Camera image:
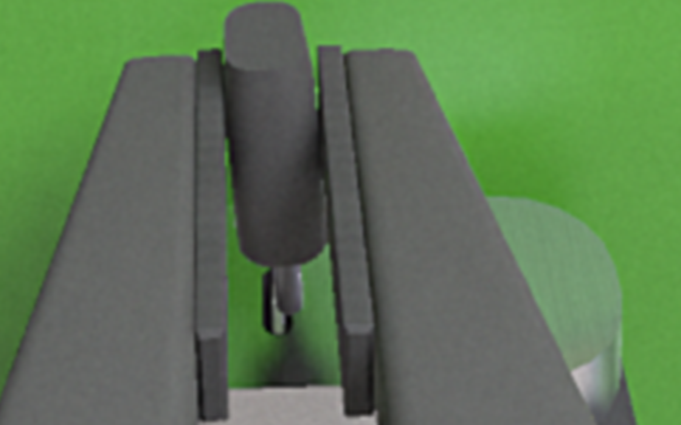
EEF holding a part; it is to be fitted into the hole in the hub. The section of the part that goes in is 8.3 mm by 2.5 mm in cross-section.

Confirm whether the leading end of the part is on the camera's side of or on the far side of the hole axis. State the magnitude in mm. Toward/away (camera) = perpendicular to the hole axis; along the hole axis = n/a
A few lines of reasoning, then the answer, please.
Tip at [288, 283], hole at [277, 300]
Gap along the axis ≈ 3.3 mm
Pushed straight in, it lands at [289, 310]
Its miss has a component of 10.9 px towards the camera
Scale that way ≈ 8.0 px/mm
Offset = 10.9 / 8.0 = 1.4 mm
Answer: camera's side, 1.4 mm

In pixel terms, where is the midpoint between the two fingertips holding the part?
[270, 84]

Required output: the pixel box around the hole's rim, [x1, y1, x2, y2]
[261, 267, 293, 335]

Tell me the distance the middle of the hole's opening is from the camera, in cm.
18.2 cm

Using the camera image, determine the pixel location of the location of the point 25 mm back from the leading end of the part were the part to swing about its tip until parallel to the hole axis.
[276, 63]

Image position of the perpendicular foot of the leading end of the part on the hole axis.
[275, 273]
